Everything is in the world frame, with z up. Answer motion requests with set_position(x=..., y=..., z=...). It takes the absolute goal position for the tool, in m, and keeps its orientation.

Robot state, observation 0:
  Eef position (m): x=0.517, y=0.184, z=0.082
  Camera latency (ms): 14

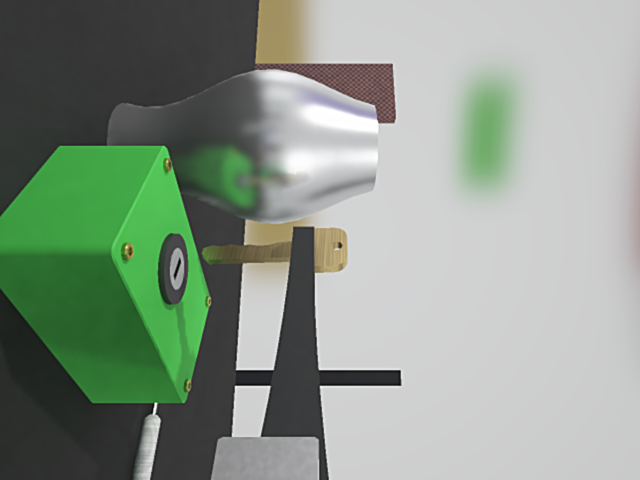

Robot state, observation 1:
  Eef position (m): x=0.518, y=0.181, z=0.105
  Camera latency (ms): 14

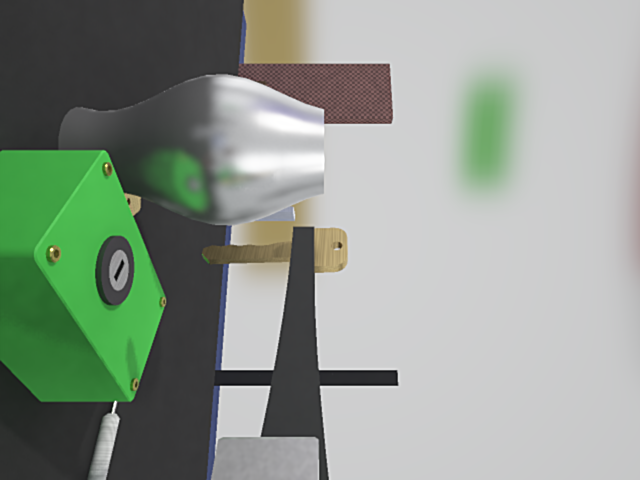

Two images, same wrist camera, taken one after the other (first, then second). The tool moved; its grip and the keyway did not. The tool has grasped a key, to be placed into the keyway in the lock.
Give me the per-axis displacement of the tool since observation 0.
x=0.001, y=-0.003, z=0.023
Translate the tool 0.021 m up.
set_position(x=0.518, y=0.181, z=0.126)
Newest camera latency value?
14 ms
